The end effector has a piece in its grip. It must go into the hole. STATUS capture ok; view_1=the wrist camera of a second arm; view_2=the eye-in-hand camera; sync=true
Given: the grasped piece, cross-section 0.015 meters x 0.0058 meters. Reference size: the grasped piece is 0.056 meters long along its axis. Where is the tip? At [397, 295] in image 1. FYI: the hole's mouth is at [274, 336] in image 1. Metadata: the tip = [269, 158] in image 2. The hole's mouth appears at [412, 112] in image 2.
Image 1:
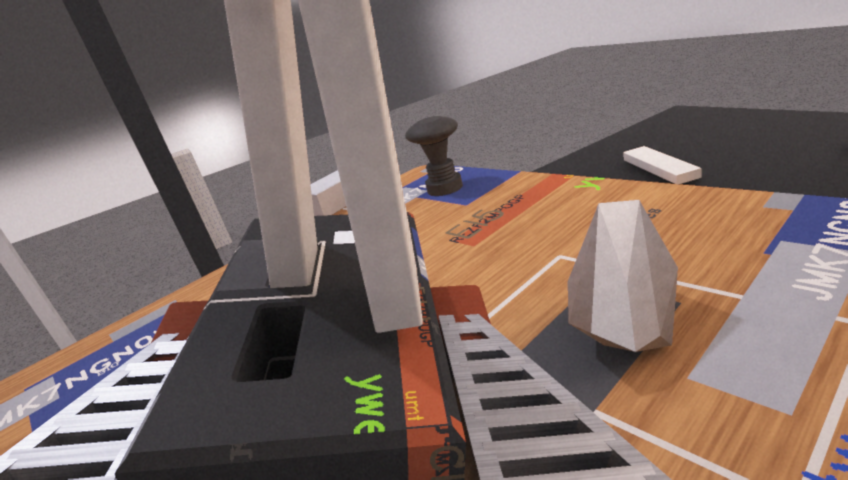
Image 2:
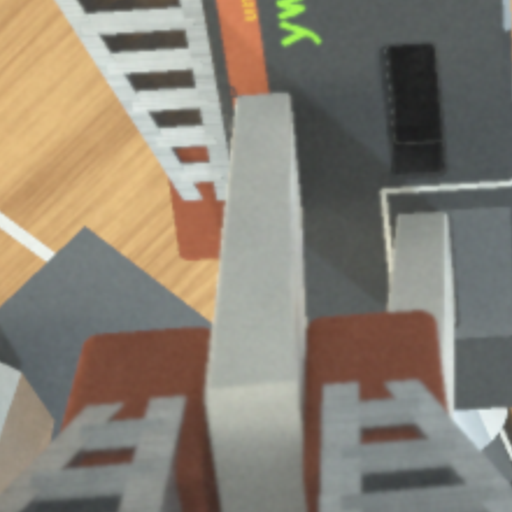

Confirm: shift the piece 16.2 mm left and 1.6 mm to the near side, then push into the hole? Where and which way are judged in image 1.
No. Swing the piece's rear end 8 degrees right, pivoting on its tip. Twist it 2 degrees counterclockwise, as seen from its rear end. Then make that move, and push it straight in.
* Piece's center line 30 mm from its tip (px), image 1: [350, 59]
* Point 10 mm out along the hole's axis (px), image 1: [262, 267]
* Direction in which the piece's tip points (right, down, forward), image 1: [0.14, 0.89, 0.44]
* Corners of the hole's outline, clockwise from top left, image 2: [377, 47], [434, 44], [444, 173], [390, 176]
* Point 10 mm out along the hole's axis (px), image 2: [408, 147]
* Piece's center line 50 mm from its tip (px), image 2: [263, 429]
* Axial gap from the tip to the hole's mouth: 2.9 mm
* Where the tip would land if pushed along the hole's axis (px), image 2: [273, 147]
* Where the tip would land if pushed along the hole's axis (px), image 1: [398, 314]
